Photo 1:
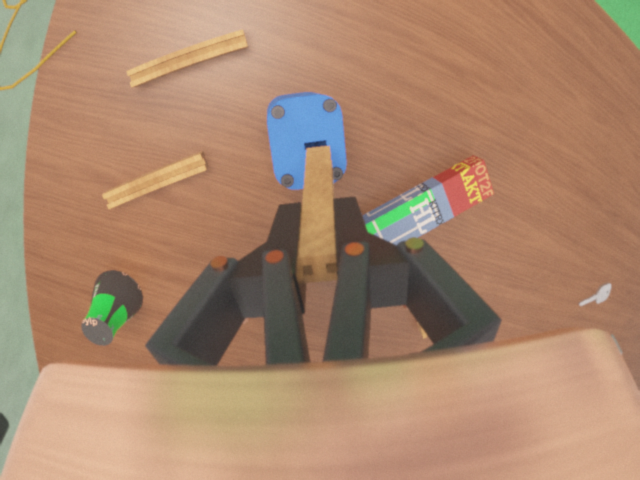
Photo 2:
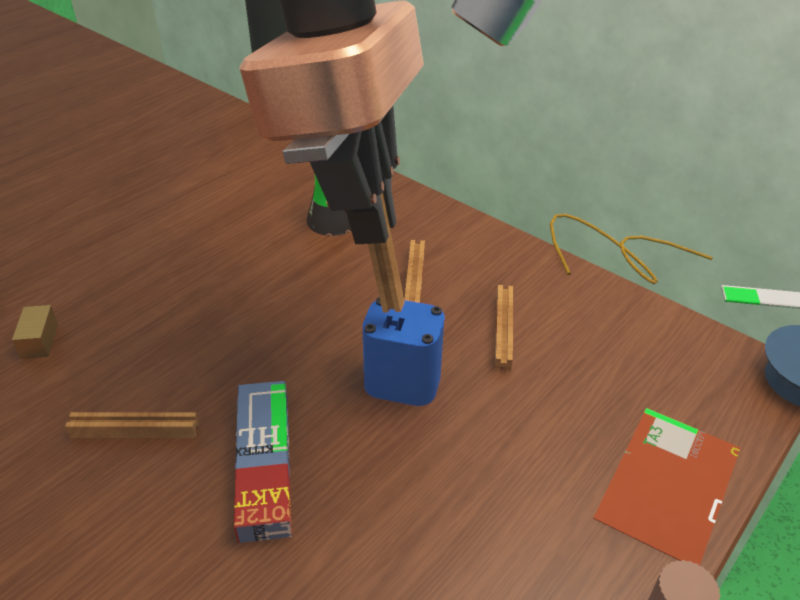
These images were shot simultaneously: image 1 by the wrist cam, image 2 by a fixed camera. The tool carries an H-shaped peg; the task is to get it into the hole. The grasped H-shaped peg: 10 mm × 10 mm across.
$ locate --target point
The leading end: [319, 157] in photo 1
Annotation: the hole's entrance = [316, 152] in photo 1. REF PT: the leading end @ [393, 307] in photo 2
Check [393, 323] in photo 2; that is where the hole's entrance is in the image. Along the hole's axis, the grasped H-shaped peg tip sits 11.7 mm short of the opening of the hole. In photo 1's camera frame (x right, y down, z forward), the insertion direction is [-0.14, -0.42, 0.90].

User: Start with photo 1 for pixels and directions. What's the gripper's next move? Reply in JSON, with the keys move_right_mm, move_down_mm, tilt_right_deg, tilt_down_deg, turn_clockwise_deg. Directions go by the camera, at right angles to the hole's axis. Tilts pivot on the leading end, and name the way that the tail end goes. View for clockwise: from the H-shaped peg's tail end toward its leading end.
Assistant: {"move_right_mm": 0.1, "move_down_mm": 0.0, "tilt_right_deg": 8, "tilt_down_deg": -14, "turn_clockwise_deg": 2}
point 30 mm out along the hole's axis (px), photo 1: [326, 167]
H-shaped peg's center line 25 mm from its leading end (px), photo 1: [319, 186]
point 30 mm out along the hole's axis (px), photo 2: [393, 281]
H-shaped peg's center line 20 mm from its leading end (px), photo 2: [387, 275]
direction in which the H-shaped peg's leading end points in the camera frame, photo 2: [0.17, 0.86, 0.48]
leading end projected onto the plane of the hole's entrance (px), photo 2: [393, 323]
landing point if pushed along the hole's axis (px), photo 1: [316, 152]
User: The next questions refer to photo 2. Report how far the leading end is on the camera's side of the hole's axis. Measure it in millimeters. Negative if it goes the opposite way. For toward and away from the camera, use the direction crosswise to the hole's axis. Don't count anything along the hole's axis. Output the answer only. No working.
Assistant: -0.1
